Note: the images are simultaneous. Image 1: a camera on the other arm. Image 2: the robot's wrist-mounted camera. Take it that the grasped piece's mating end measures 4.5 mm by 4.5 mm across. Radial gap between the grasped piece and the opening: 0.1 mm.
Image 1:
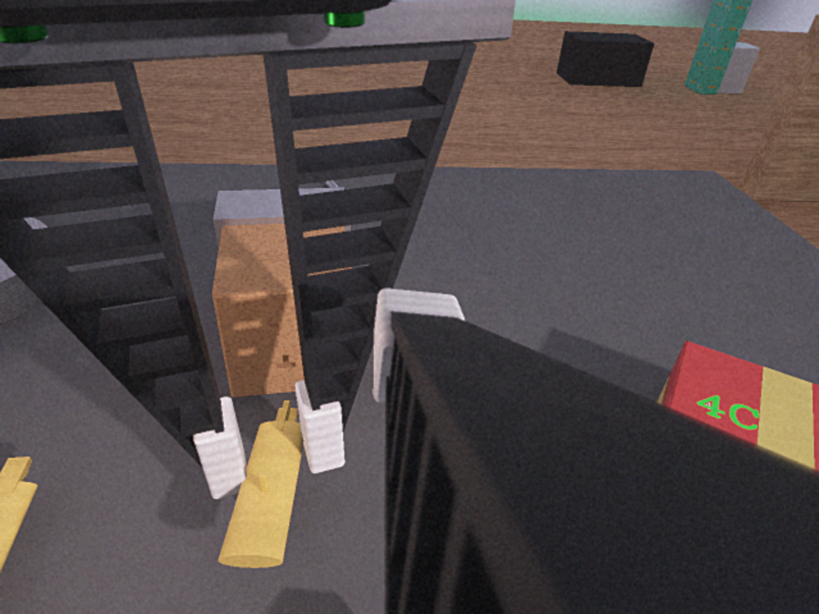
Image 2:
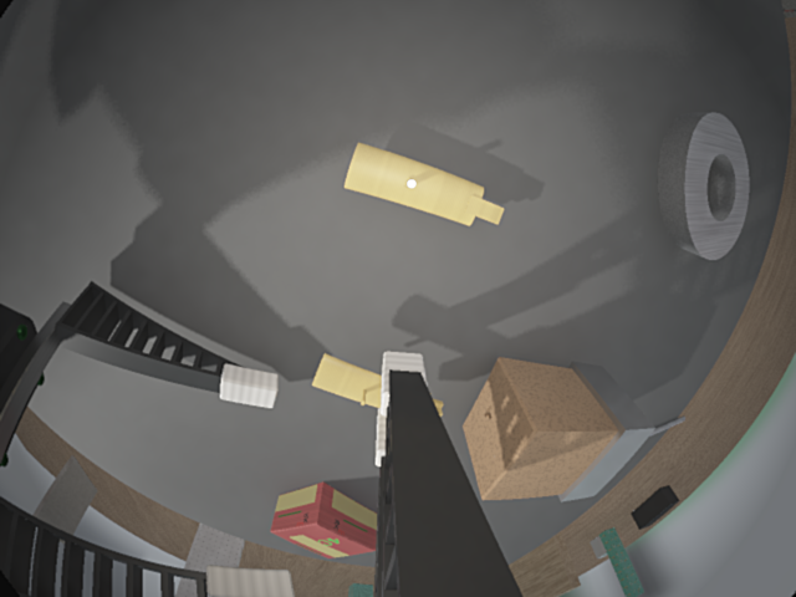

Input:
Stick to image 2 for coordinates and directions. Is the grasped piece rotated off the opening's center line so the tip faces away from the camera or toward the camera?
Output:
away
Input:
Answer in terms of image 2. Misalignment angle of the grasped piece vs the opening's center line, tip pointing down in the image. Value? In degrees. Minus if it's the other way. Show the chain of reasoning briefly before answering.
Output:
Tip at (440, 411)
30 mm back along its center line: (350, 382)
If it were straight, that would be at (345, 394)
The difference has a component of 13.4 px up in the image
At about 3.35 px/mm, that's 13.4 / 3.35 = 4.0 mm
Its rear end leans asin(4.0 / 30) = 8° that way, so its tip points down in the image
=> 8
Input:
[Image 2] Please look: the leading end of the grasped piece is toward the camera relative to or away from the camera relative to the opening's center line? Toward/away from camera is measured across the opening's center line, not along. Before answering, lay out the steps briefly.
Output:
Image 2: tip at (440, 411), opening at (488, 413)
Image 1: tip at (287, 406), opening at (285, 361)
Let g be the gap along the axis, d the offset away from image 2's camera, and s the offset downward in image 2
s ≈ 0.9 mm
In image 2 it looks 15.2 mm out along the axis: 0.88 g + 0.47 d = 15.2
In image 1 it looks 0.2 mm across the axis (right is positive): 0.71 d + 0.7 s = 0.2
Solving: g = 17.6 mm, d = -0.6 mm
=> toward
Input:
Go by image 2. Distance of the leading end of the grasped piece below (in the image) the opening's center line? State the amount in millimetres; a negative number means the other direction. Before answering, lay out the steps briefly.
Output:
Tip at (440, 411), opening at (488, 413)
Gap along the axis ≈ 17.6 mm
Pushed straight in, it lands at (489, 416)
Its miss has a component of 2.7 px down in the image
Scale that way ≈ 2.93 px/mm
Offset = 2.7 / 2.93 = 0.9 mm
=> 0.9
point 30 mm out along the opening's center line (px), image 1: (288, 449)
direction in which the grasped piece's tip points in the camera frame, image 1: [0.01, -0.59, 0.80]
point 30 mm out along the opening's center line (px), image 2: (402, 402)
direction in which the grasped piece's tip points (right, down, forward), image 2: [0.89, 0.39, 0.23]
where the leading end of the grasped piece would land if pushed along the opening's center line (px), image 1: (286, 358)
